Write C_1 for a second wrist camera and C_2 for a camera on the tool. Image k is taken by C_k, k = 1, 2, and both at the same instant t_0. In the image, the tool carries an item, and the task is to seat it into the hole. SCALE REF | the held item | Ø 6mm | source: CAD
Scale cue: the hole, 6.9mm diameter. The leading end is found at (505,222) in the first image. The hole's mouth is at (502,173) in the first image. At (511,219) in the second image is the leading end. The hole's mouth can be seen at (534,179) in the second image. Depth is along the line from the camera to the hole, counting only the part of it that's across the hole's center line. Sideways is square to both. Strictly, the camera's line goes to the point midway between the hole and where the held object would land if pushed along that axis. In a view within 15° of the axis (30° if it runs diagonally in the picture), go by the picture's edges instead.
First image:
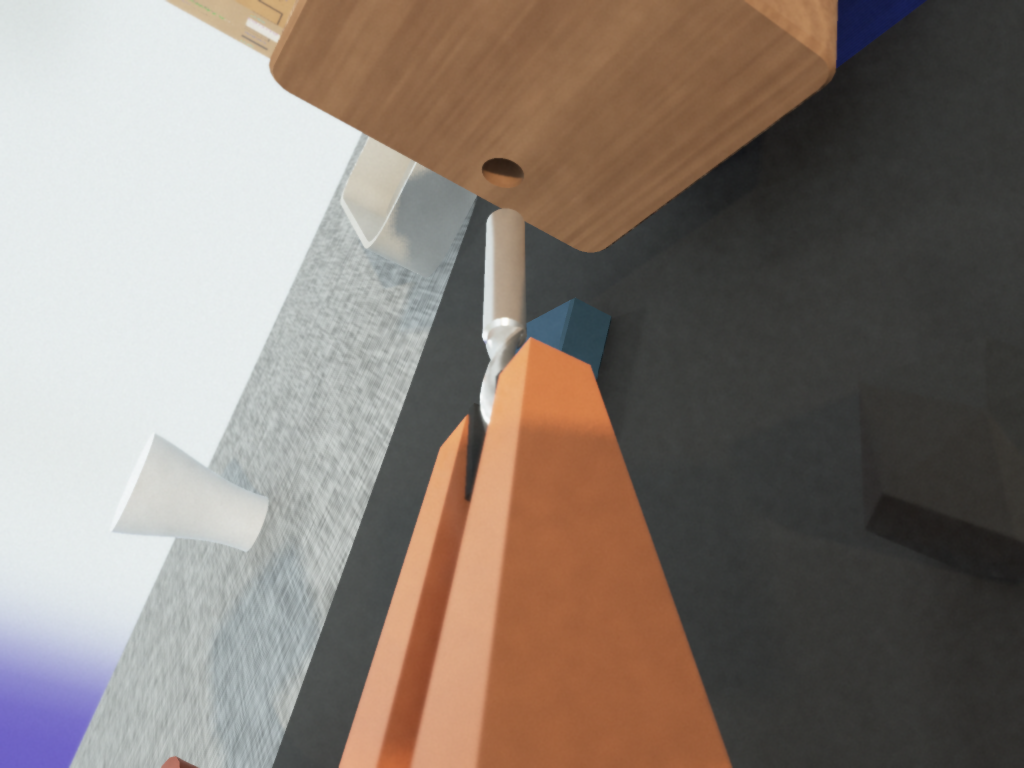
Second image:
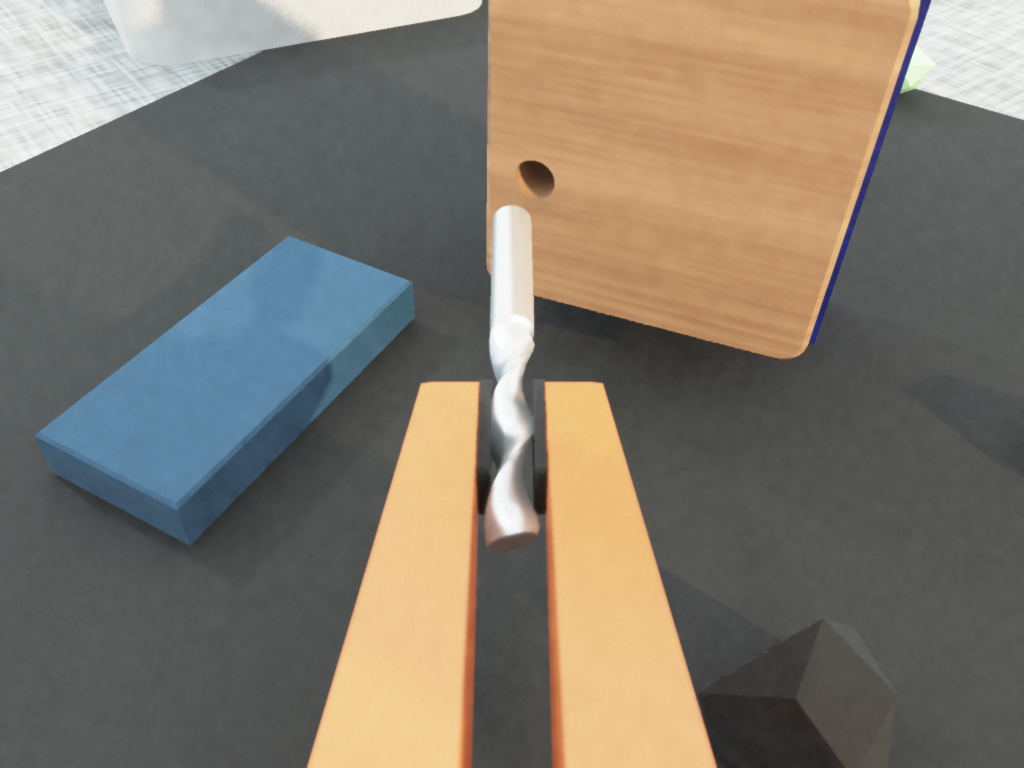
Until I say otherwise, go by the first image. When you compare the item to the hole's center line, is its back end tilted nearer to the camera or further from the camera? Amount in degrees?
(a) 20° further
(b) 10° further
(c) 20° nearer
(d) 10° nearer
c
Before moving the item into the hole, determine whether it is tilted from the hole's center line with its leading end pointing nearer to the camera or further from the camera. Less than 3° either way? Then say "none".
Further
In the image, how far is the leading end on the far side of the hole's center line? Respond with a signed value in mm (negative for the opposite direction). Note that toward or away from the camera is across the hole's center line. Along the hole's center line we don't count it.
2
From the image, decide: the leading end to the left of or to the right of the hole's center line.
Right
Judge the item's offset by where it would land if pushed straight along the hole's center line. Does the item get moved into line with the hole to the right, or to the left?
left
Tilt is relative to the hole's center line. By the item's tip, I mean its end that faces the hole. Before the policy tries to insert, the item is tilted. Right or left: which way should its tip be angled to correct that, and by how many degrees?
Right, 7 degrees
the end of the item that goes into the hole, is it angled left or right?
left
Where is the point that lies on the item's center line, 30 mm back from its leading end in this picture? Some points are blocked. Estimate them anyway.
(504,347)
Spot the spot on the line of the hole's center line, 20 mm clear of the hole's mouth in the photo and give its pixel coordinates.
(477,274)
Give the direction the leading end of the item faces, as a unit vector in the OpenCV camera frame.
[0.00, -0.68, 0.73]
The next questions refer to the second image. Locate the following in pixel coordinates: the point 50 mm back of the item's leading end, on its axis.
(511,456)
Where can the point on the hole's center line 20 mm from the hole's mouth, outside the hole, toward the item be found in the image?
(487,247)
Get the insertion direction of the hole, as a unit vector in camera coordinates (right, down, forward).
[0.36, -0.64, 0.68]
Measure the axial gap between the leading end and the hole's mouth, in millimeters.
8 mm
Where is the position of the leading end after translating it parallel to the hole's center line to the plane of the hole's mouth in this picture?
(530,193)
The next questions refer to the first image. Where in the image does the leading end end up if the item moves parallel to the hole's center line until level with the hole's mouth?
(515,183)
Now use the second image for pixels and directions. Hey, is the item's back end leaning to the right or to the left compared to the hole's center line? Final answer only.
Right
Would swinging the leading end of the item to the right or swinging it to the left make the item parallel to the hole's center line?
Right
